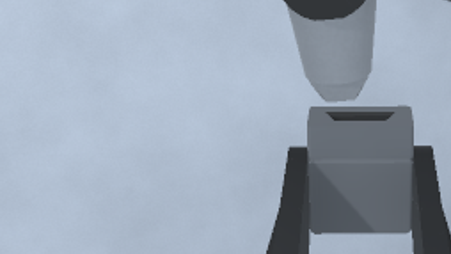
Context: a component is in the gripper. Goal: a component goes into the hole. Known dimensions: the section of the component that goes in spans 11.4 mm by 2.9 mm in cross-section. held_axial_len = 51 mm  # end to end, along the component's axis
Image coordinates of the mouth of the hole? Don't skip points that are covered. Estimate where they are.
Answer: (360, 116)
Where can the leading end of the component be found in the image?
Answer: (340, 99)
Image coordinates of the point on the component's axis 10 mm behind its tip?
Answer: (336, 50)
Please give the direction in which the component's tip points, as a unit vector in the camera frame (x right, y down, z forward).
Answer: [0.07, 0.89, 0.46]
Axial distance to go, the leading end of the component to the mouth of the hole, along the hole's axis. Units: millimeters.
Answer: 4.3 mm
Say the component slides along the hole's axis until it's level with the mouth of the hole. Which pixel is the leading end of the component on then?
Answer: (341, 120)
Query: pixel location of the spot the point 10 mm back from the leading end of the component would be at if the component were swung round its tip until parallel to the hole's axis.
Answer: (340, 49)
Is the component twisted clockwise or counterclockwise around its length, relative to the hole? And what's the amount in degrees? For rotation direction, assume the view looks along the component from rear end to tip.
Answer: counterclockwise, 4 degrees
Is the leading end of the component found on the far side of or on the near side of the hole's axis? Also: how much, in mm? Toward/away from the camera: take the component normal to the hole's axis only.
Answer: near side, 2.0 mm
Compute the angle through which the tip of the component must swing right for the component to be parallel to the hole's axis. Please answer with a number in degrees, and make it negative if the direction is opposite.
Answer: -4
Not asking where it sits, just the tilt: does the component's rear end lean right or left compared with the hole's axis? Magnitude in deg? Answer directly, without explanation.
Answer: left, 4 degrees
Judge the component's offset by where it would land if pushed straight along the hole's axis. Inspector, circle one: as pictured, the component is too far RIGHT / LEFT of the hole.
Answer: Left
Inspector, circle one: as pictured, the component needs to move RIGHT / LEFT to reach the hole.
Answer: Right
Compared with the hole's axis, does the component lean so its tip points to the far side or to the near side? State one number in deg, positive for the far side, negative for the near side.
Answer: 3
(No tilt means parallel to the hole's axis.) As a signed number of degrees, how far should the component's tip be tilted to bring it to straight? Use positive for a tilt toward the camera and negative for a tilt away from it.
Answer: +3°
